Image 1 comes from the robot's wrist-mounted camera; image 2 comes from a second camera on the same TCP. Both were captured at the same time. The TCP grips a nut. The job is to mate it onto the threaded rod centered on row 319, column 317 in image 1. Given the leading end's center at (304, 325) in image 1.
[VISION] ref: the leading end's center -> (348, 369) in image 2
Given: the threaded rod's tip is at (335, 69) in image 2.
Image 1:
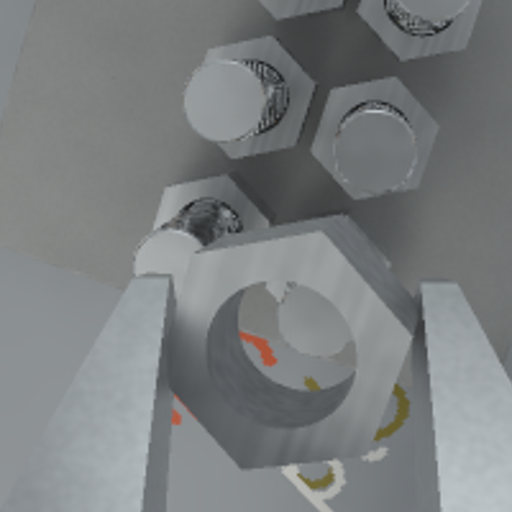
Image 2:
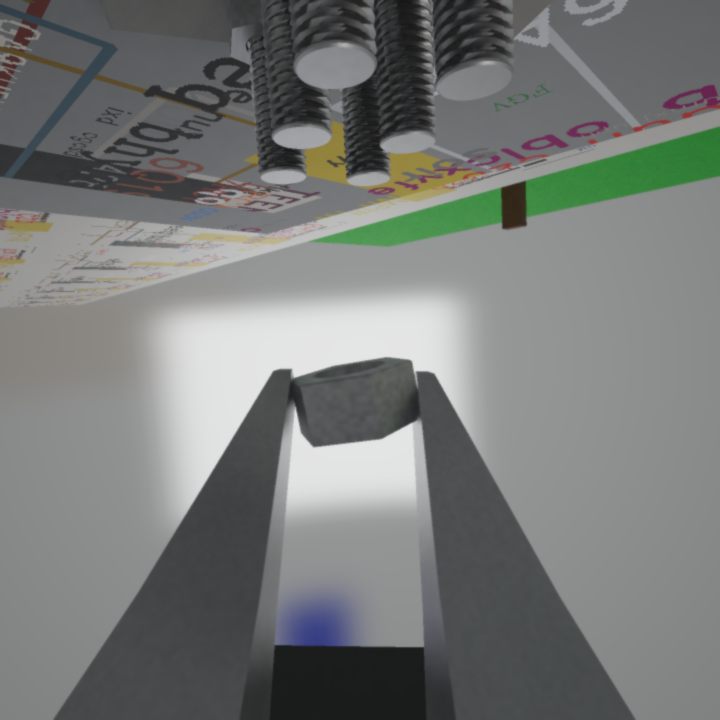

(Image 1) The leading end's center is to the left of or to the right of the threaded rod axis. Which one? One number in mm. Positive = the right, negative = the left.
1
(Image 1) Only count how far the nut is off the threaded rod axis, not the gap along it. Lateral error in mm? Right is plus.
1 mm
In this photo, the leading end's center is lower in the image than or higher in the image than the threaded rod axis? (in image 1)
Higher
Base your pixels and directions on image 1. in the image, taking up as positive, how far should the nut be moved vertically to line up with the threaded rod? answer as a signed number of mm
-9 mm
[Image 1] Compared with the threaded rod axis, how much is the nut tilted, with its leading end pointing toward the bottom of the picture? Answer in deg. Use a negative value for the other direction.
0
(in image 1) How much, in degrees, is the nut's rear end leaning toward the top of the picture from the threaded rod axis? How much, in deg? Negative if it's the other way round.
0
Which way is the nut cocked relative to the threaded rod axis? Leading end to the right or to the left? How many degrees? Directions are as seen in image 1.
Right, 7°
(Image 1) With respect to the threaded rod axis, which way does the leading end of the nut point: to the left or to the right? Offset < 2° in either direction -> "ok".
Right
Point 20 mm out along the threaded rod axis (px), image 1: (305, 372)
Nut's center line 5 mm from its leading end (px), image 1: (290, 342)
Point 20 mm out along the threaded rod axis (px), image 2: (347, 246)
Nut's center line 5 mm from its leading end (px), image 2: (355, 402)
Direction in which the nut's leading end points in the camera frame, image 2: [-0.19, -0.98, -0.11]
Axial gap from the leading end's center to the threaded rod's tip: 36 mm
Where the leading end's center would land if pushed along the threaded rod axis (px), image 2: (331, 106)
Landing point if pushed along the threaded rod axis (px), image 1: (327, 243)
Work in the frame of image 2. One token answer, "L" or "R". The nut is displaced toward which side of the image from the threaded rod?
L
